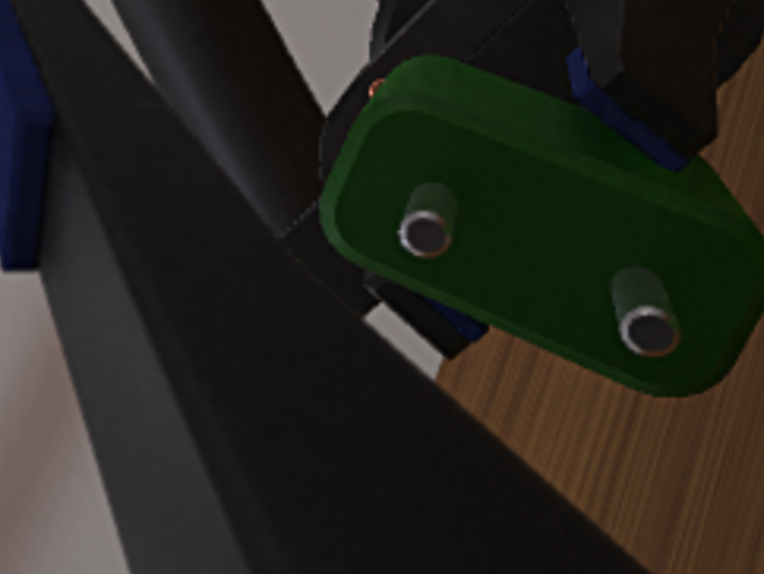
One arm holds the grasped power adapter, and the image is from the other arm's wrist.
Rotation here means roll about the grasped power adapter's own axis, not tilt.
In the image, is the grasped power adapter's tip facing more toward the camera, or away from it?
Toward

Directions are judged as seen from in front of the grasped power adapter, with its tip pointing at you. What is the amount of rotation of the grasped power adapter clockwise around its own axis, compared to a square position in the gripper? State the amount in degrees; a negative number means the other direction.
-20

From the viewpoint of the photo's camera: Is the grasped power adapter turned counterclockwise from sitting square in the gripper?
Yes
